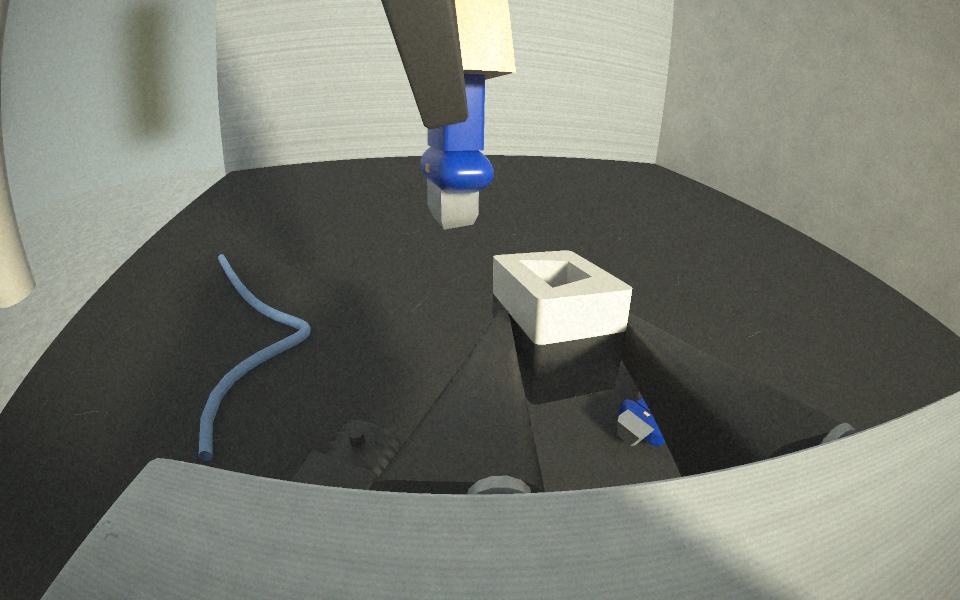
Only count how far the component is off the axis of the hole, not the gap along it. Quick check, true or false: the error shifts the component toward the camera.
False
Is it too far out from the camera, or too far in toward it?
Too far out from the camera, 10.0 mm.
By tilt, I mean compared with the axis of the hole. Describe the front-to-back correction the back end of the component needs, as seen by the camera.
Leaning away from the camera
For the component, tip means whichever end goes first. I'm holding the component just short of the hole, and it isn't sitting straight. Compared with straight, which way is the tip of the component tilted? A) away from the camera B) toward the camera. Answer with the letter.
A
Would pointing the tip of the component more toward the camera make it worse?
No
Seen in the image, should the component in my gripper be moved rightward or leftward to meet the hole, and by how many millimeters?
Rightward, 24.2 mm
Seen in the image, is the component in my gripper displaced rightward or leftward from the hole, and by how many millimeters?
Leftward, 24.2 mm
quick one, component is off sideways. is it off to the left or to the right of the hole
to the left
